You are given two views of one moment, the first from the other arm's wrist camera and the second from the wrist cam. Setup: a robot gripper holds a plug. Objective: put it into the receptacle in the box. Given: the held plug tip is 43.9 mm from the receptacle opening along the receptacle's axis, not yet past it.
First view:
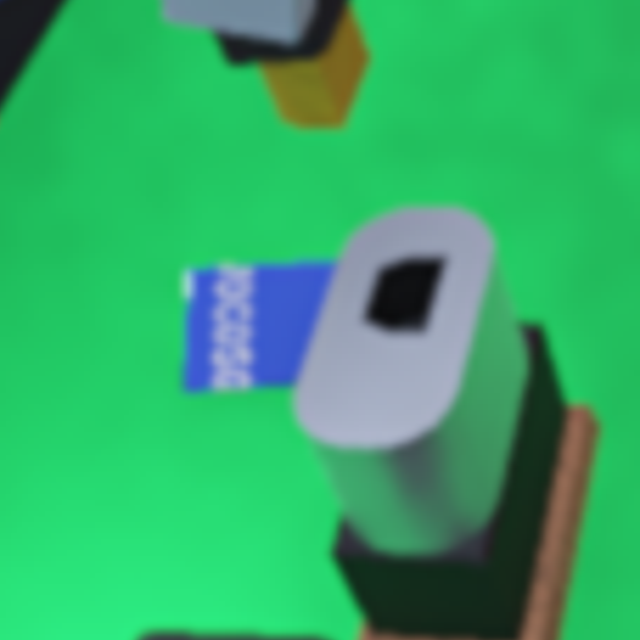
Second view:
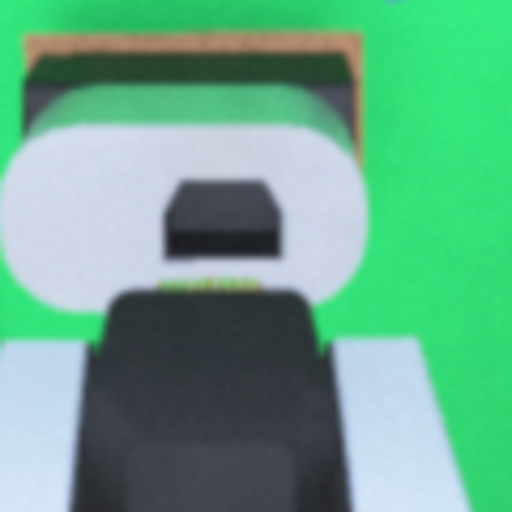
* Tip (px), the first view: (325, 95)
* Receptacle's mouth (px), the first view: (403, 293)
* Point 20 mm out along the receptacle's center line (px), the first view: (371, 207)
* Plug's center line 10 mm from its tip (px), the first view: (303, 42)
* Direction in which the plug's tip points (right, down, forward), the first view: [0.21, 0.74, 0.64]
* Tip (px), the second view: (209, 322)
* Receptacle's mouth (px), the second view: (222, 220)
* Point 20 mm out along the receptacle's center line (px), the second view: (221, 263)
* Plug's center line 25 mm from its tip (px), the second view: (210, 395)
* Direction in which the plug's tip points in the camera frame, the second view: [-0.03, -0.11, 0.99]
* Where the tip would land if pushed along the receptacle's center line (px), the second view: (215, 217)
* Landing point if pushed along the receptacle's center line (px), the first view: (399, 298)
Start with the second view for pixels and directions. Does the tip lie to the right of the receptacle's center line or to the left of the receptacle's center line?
Left
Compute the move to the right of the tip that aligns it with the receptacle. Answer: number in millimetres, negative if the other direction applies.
1.0
